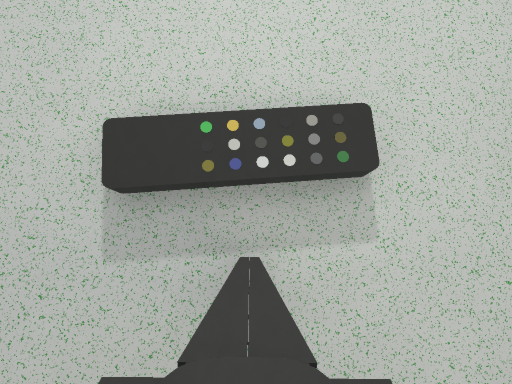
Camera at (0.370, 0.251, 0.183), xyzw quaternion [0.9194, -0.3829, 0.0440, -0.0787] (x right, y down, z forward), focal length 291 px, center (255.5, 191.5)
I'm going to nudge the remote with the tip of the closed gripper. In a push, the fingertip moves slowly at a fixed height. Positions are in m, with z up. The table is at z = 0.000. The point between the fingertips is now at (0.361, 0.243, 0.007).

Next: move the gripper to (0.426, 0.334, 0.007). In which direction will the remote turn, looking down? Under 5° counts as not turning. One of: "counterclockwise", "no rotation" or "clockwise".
clockwise
